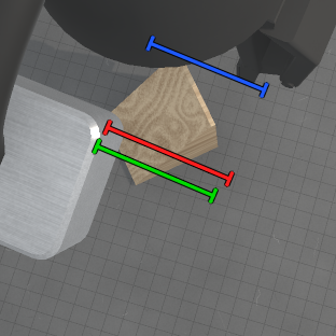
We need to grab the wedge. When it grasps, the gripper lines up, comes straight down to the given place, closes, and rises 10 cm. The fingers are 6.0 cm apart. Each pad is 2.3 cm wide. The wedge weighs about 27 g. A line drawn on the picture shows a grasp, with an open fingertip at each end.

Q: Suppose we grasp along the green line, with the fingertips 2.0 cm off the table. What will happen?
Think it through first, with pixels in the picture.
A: Open fingertips: [96, 146] and [213, 195]
Way in: clear.
The fingers overlap it by 1.1 cm from their tips.
They meet a corner or a slope.
That's too steep for friction to hold.
Answer: It slips out of the fingers as they lift.
